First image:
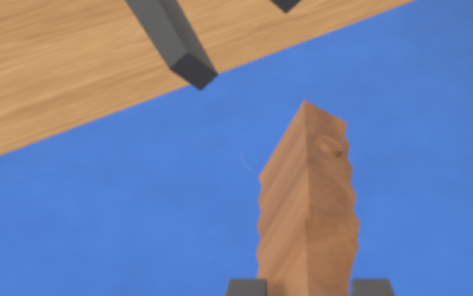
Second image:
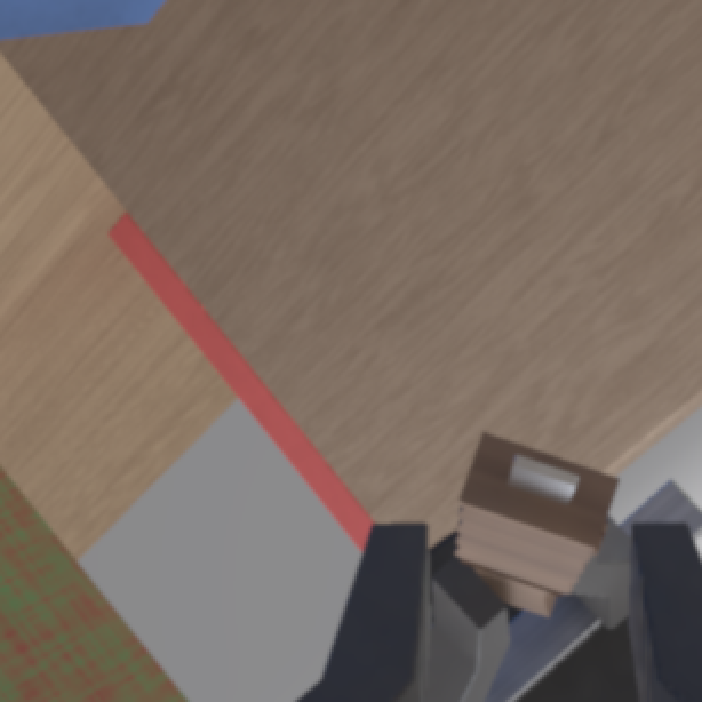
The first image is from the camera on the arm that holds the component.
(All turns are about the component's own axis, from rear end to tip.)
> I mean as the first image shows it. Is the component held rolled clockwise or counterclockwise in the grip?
Clockwise
